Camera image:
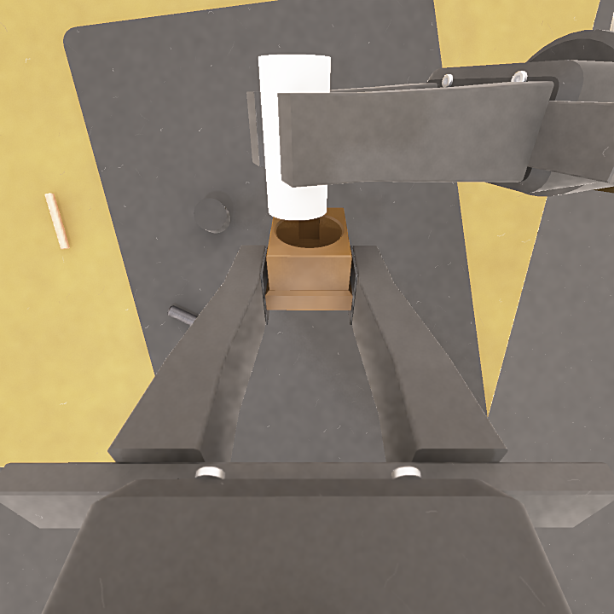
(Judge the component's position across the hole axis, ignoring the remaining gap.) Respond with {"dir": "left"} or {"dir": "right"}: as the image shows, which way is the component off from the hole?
{"dir": "left"}
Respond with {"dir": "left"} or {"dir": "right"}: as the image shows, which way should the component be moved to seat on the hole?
{"dir": "right"}
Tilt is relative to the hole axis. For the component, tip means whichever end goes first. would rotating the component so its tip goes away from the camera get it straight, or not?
yes
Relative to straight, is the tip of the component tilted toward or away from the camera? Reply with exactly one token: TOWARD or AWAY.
TOWARD
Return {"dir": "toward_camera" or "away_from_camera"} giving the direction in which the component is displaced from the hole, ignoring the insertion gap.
{"dir": "away_from_camera"}
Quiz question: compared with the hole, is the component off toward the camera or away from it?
Away from it
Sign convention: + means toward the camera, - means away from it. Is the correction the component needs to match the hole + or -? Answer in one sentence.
The correction is +.
